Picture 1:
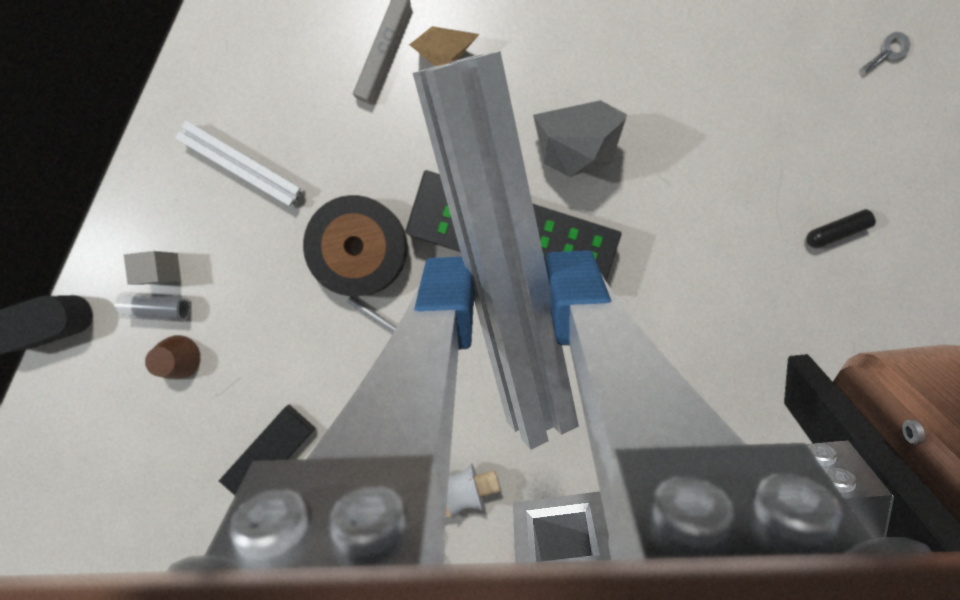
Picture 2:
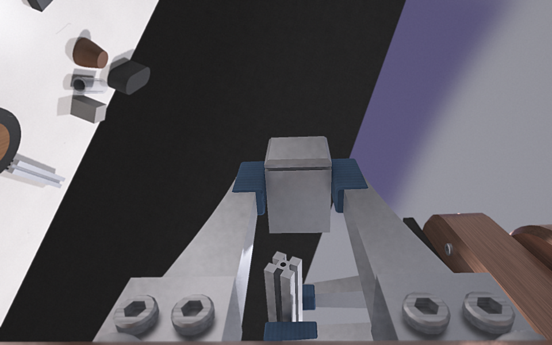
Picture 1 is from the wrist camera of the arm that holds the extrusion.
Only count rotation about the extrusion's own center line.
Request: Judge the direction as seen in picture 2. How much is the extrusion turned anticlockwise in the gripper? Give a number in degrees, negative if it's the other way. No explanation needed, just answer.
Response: -23.9
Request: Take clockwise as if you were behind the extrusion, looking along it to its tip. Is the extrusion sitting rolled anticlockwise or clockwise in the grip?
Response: Anticlockwise
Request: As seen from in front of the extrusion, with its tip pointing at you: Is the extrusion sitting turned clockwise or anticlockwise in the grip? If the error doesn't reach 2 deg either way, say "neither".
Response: Clockwise
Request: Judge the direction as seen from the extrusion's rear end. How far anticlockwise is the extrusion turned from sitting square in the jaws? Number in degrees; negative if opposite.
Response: 23.9
